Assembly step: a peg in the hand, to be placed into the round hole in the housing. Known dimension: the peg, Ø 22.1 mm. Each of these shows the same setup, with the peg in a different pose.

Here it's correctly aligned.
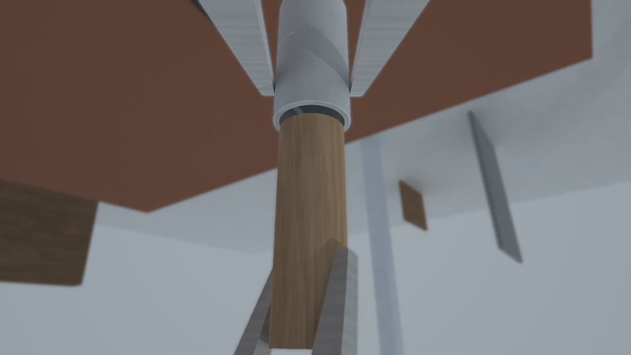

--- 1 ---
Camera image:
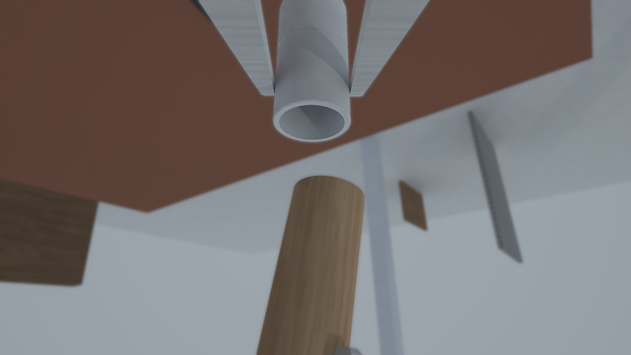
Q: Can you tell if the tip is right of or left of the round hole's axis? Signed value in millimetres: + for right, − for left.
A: 6
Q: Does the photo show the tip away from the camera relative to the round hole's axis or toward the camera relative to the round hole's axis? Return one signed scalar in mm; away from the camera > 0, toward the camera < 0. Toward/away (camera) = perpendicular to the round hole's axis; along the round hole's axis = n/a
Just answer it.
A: -3
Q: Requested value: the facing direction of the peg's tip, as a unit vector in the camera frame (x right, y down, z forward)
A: [0.16, -0.83, 0.53]

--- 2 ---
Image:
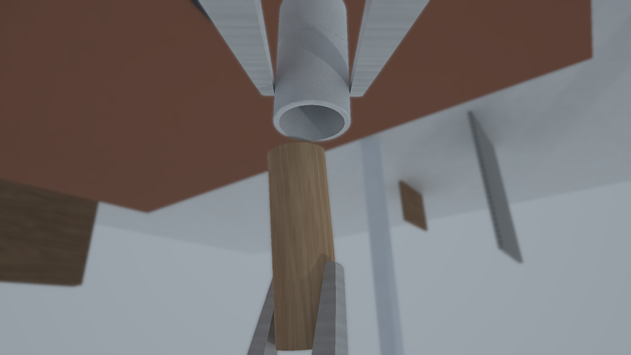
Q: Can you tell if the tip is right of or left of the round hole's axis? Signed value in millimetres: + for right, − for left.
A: -5
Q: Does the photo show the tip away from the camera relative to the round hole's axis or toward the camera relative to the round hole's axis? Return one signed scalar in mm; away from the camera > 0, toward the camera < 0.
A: 17
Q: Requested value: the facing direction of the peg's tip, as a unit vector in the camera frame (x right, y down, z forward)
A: [-0.08, -0.94, 0.33]

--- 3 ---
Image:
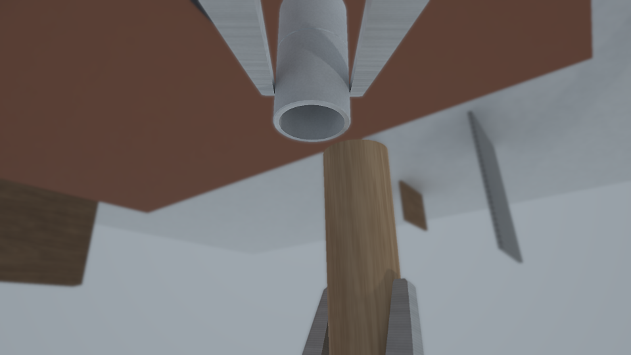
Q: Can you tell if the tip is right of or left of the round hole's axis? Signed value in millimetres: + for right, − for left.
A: 15
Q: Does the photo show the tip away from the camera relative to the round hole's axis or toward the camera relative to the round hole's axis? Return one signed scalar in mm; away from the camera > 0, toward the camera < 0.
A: 4
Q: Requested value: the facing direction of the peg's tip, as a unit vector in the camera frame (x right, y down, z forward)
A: [-0.02, -0.93, 0.37]

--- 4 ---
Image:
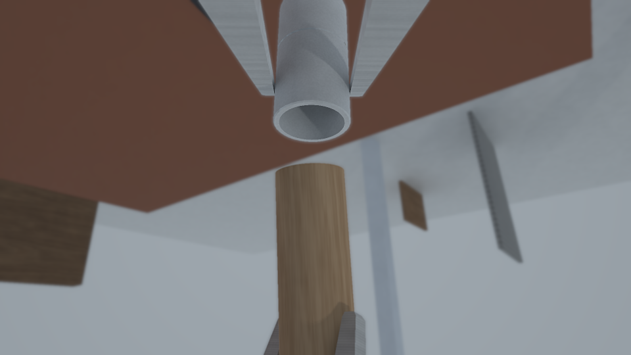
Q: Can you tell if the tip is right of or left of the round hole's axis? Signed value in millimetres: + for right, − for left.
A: -1
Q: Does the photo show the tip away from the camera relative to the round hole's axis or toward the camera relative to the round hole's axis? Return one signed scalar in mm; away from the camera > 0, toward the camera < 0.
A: -2
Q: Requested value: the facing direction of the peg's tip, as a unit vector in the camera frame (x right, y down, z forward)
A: [-0.05, -0.97, 0.25]

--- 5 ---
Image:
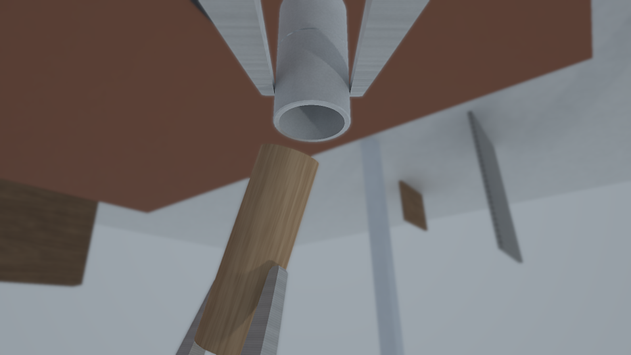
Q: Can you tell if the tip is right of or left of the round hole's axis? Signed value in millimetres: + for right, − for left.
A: -7
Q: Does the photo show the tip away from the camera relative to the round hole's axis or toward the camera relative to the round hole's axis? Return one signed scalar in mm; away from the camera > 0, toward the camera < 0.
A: 10
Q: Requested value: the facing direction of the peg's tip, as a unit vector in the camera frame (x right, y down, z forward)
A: [0.29, -0.94, 0.19]

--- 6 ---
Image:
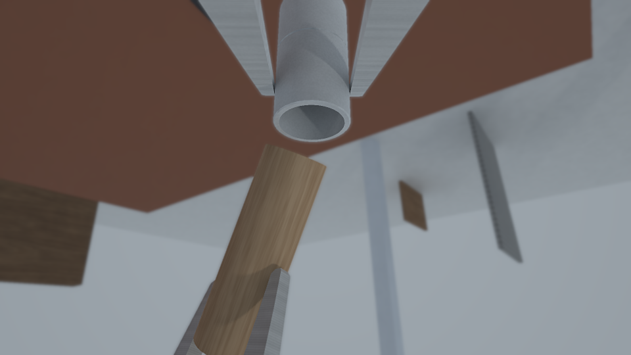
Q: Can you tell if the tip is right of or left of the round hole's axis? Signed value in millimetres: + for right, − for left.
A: -5
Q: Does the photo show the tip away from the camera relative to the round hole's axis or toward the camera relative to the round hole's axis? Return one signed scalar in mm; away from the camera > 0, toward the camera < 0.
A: 3
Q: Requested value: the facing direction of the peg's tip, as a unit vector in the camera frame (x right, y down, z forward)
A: [0.35, -0.94, 0.03]

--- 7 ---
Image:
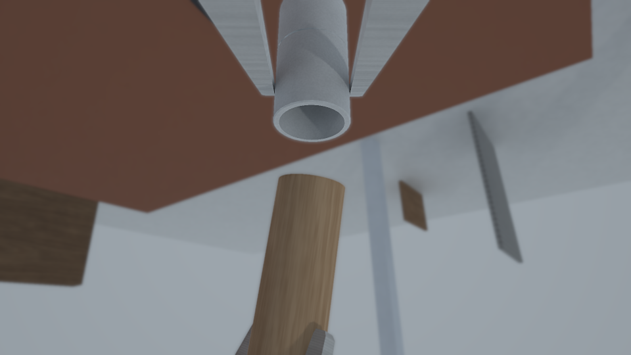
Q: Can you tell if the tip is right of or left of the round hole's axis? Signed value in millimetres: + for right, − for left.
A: 0
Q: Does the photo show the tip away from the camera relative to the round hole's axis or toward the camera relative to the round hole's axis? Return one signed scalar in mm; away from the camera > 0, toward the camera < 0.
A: 2
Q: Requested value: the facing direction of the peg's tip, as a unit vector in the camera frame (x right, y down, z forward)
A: [0.14, -0.95, 0.28]
